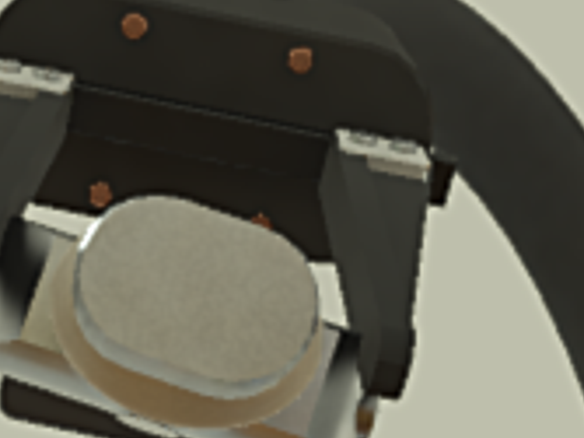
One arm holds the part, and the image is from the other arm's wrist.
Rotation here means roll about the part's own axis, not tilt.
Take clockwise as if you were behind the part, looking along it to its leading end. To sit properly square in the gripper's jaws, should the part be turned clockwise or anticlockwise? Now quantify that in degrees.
7 degrees clockwise
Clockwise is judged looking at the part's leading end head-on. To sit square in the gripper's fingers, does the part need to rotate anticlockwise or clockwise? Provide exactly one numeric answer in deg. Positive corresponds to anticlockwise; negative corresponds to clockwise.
+7
